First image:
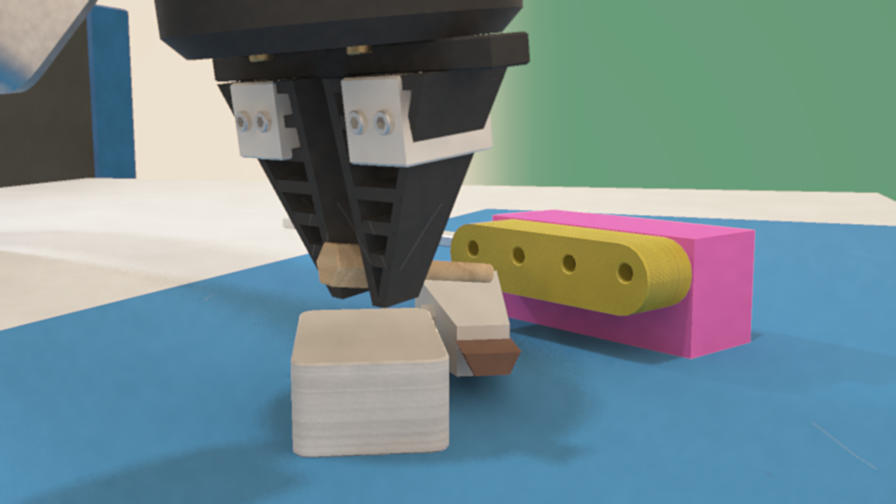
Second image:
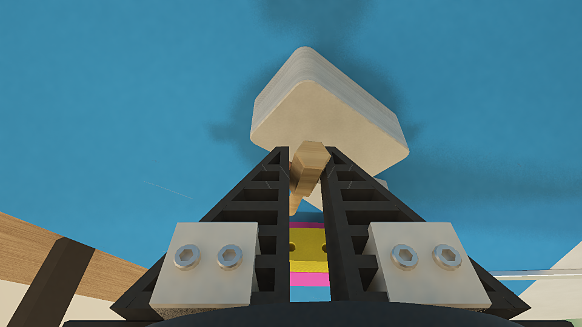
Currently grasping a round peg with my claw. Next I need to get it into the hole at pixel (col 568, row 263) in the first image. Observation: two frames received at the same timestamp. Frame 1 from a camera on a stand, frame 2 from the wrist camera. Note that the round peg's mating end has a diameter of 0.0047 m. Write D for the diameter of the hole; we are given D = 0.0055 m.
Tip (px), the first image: (488, 273)
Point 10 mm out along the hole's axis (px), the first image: (545, 267)
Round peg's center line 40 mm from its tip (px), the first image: (346, 265)
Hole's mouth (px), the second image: (326, 247)
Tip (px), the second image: (290, 210)
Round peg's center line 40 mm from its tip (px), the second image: (309, 162)
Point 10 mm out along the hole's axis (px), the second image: (329, 241)
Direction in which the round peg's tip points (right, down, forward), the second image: [-0.14, 0.50, 0.86]
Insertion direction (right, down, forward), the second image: [-0.06, 0.62, 0.78]
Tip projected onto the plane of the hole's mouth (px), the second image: (283, 257)
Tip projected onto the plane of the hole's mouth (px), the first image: (636, 251)
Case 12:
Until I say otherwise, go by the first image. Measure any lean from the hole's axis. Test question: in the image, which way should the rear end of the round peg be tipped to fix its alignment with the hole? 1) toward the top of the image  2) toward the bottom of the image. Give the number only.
2
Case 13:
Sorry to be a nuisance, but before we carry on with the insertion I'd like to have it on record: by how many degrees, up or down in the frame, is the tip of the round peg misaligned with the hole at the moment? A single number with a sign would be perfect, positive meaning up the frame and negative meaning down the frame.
-9.2°
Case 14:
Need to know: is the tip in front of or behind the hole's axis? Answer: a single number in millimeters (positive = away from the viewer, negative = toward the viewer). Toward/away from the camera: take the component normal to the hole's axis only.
-26.8
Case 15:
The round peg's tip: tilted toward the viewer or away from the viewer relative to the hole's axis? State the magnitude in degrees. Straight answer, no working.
Toward, 2.4 degrees
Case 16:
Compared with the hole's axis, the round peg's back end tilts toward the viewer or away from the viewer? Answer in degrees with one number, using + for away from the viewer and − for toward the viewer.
2.4
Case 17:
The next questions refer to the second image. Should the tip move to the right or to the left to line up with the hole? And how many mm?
Right, 22.4 mm
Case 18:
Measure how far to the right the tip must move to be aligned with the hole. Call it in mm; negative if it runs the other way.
22.4
